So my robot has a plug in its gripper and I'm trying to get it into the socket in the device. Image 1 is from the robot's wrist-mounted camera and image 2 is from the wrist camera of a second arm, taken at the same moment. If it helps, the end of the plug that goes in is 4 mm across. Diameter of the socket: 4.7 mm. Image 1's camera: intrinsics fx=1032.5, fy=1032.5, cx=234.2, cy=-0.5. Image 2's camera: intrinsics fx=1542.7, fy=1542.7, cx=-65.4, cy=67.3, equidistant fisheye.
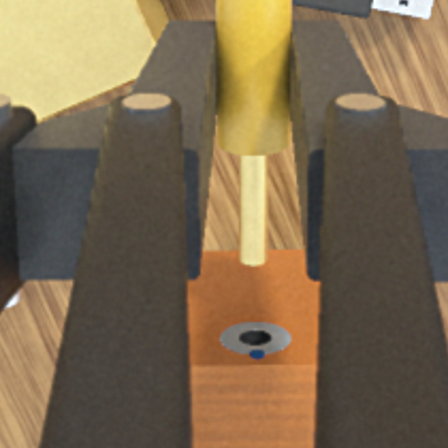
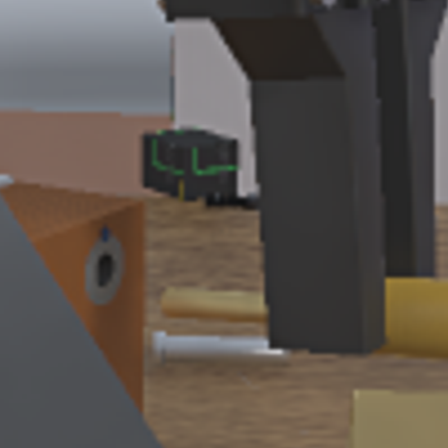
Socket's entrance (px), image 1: [255, 338]
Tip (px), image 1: [253, 262]
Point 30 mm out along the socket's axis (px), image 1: [254, 128]
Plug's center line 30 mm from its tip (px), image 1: [253, 58]
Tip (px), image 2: [165, 301]
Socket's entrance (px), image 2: [104, 270]
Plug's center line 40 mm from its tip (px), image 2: [441, 319]
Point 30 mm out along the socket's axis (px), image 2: [299, 303]
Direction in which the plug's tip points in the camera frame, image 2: [-0.77, 0.02, 0.64]
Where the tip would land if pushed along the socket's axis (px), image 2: [104, 290]
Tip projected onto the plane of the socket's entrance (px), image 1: [253, 328]
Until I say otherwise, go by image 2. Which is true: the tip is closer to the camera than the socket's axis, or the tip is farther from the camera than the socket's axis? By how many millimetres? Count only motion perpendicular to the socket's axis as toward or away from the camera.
Farther, 1 mm
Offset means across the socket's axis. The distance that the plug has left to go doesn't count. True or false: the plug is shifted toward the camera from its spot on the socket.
False
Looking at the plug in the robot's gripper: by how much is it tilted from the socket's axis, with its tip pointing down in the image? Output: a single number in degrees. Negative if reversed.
5
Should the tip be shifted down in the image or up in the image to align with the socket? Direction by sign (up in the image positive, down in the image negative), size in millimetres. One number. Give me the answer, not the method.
3
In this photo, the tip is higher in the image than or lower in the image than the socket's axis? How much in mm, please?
Lower, 3 mm
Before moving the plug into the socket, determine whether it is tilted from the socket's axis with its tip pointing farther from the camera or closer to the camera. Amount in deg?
Farther, 2°
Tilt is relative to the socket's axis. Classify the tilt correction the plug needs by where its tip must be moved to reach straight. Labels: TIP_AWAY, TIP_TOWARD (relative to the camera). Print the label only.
TIP_TOWARD
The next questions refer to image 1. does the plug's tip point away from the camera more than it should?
yes
